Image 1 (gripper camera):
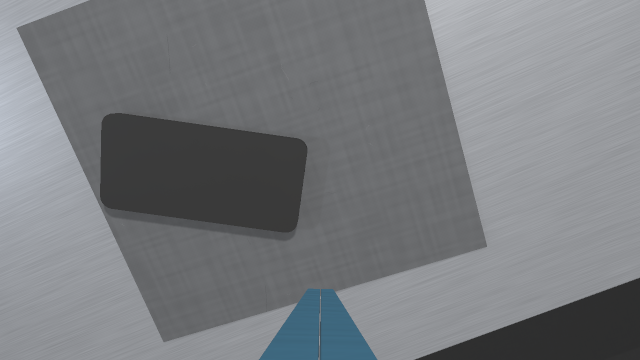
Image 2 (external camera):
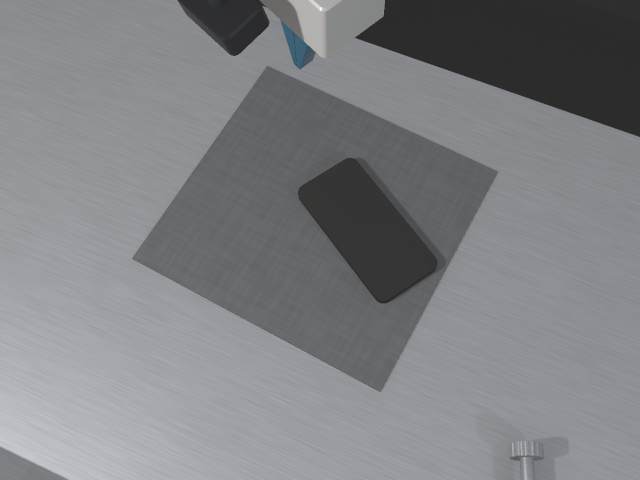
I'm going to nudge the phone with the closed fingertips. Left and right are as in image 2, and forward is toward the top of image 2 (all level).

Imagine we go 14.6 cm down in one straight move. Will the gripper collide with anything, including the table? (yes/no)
no
